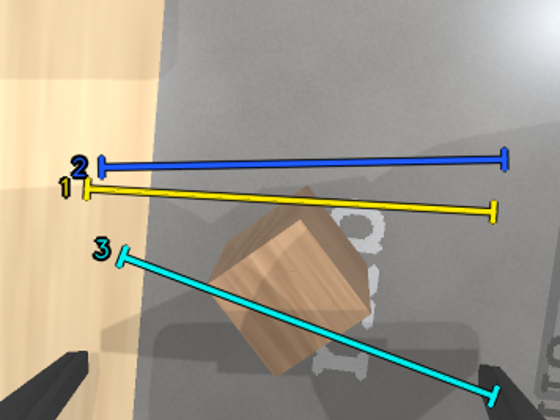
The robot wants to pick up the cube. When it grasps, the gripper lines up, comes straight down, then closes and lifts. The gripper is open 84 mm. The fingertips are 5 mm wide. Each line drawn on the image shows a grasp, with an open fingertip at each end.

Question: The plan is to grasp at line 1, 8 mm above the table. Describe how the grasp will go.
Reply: It slips out as the fingers close.
